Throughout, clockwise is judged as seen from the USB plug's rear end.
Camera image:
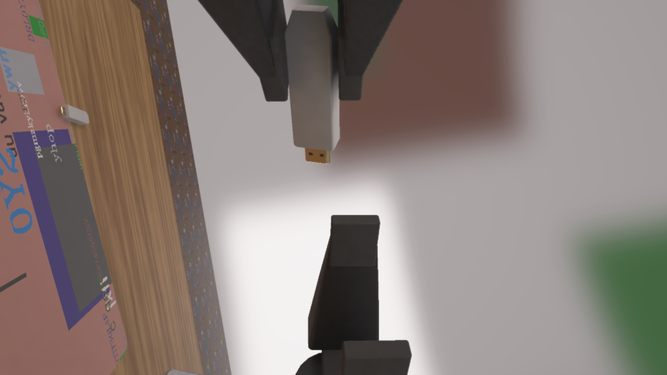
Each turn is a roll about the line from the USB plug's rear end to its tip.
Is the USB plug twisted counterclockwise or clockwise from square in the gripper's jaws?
clockwise
